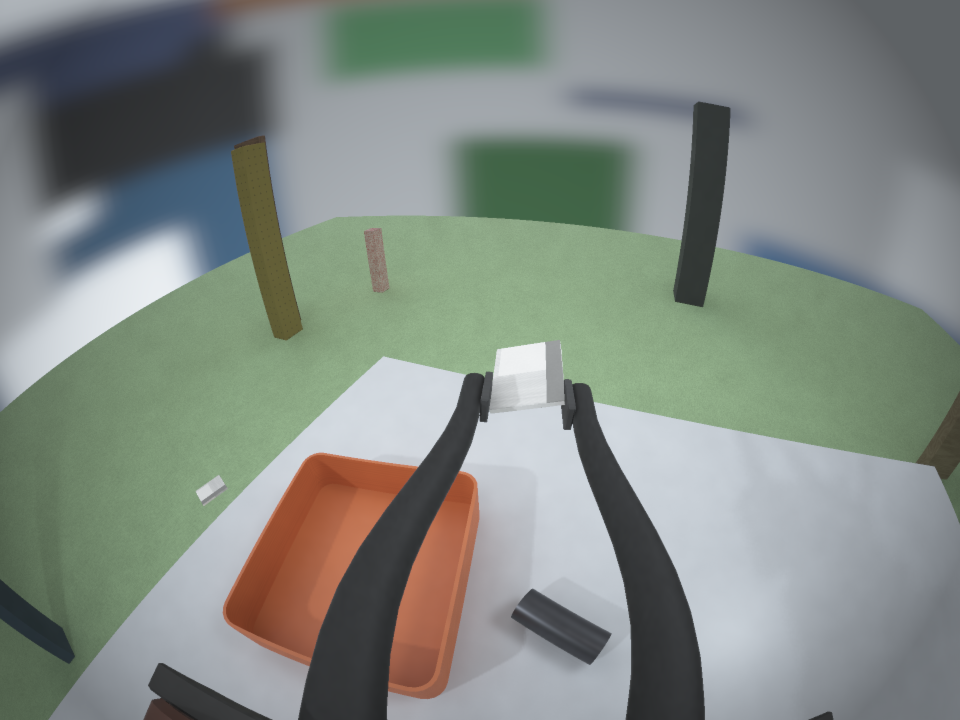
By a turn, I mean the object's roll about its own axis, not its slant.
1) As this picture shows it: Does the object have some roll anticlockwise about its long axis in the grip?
Yes
